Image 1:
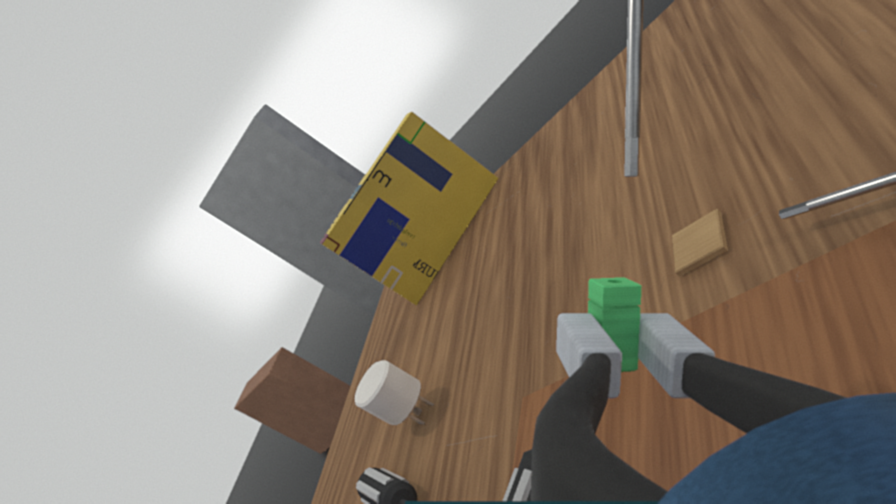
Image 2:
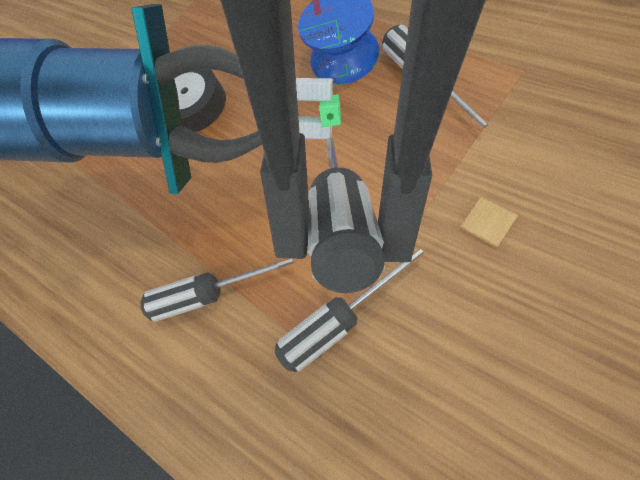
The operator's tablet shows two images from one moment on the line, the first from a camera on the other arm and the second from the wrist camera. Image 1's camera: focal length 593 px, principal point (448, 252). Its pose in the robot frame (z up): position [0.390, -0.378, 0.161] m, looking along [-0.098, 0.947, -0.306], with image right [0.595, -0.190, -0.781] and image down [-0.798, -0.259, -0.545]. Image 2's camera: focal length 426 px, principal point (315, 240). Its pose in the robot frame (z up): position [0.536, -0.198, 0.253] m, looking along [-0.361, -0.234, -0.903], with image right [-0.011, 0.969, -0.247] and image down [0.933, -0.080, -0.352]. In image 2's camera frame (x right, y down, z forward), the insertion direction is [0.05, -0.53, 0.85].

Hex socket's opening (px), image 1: (614, 281)
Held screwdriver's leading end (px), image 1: (631, 176)
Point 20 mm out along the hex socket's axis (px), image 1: (617, 206)
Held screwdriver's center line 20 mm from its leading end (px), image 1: (633, 98)
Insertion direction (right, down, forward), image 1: [0.01, 0.99, 0.16]
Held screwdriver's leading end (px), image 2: (329, 140)
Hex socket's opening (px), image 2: (330, 116)
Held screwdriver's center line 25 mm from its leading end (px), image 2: (332, 160)
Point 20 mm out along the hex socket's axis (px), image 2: (329, 128)
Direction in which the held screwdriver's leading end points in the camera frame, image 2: [-0.02, -0.53, 0.85]
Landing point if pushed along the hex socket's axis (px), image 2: (331, 123)
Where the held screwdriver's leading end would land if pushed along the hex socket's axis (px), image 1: (627, 280)
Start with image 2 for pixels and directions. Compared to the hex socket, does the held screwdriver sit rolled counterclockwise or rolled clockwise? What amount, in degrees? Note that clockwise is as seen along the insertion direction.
Unclear from this view: probably between 24 degrees clockwise and 9 degrees counterclockwise. A closer look or another angle would help.
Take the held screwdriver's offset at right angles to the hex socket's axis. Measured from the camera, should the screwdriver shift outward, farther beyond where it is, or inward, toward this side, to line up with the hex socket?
Inward
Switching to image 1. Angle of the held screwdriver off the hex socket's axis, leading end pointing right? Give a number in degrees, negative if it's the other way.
1
